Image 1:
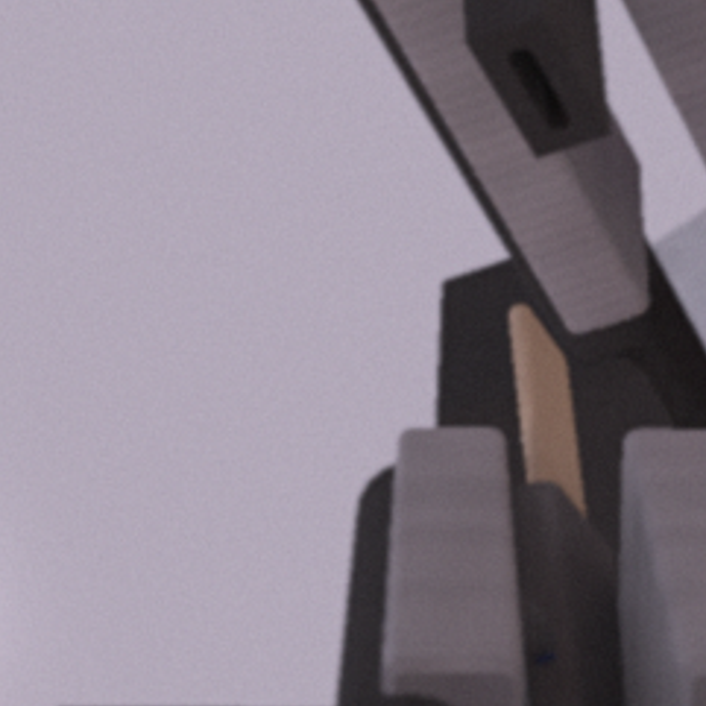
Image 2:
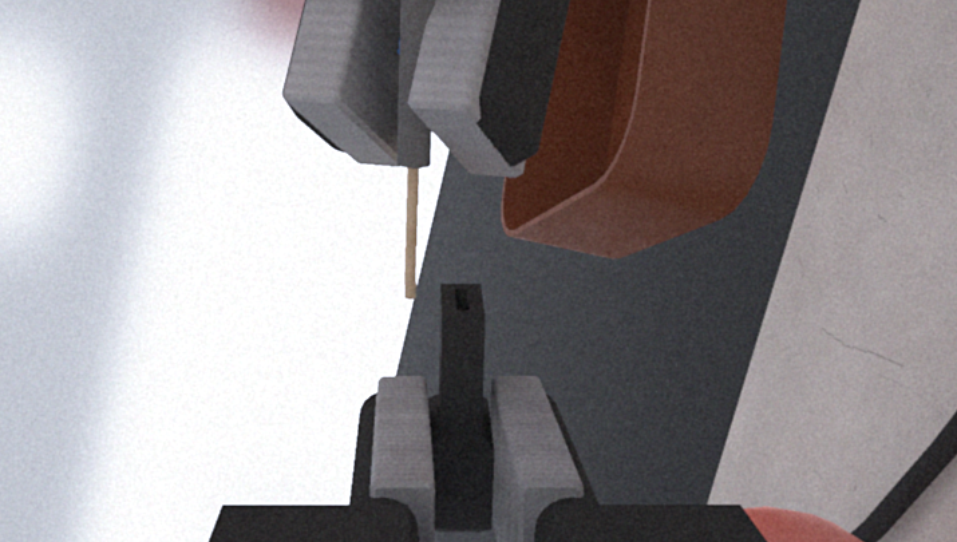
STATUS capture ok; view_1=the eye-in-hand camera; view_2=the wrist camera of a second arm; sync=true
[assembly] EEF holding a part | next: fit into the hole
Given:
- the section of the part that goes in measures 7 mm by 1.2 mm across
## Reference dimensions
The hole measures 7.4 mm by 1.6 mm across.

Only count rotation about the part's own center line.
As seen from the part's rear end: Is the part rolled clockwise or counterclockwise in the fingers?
counterclockwise
